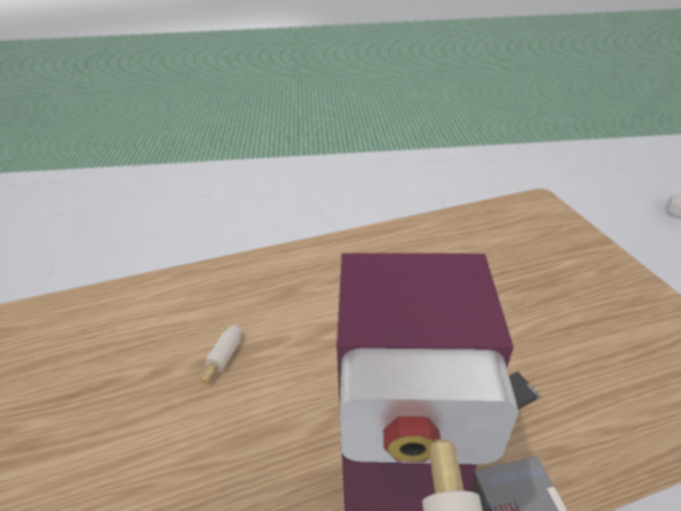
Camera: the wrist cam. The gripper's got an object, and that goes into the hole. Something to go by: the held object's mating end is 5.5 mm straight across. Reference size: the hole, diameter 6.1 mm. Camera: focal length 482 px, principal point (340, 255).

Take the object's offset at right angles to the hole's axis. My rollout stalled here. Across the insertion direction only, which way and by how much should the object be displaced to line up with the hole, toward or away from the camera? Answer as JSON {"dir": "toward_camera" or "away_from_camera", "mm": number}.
{"dir": "away_from_camera", "mm": 6}
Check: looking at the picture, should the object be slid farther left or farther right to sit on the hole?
Farther left
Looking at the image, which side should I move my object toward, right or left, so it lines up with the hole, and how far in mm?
Left, 6 mm
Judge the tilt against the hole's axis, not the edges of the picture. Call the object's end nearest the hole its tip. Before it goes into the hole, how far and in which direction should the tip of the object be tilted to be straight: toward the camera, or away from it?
9° away from the camera
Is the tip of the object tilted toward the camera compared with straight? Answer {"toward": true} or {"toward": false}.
{"toward": true}
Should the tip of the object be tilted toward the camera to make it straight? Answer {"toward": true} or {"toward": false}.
{"toward": false}
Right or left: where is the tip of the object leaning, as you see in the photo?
left
